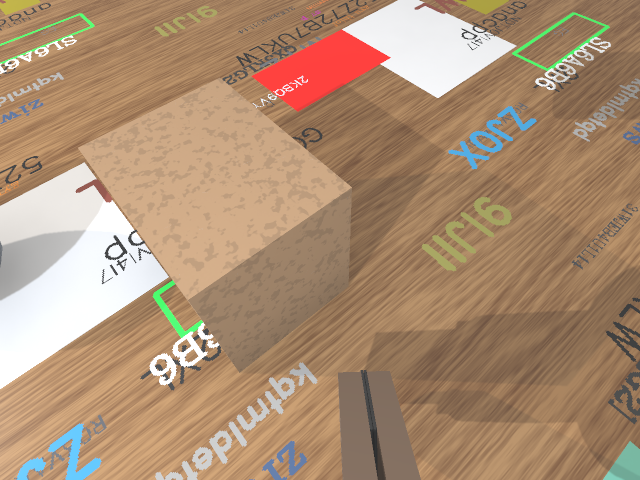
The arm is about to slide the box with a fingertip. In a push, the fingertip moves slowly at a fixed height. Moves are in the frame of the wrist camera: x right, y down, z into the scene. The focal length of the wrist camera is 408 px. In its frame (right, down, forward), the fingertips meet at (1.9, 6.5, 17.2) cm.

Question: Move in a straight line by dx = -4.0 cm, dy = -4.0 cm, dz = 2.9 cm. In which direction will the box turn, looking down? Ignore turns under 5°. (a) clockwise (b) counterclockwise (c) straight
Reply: c

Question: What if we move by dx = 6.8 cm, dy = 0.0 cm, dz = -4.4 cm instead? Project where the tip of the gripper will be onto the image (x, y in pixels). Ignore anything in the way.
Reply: (596, 447)

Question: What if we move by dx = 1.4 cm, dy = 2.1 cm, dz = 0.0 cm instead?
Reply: (398, 443)

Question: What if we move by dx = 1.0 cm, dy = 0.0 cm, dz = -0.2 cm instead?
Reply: (389, 395)

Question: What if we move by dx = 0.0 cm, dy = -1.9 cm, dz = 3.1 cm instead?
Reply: (357, 332)

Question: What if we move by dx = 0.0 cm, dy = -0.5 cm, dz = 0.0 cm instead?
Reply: (364, 380)

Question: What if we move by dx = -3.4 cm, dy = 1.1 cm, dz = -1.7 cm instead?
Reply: (279, 437)

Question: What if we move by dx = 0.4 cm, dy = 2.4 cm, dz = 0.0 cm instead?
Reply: (374, 451)
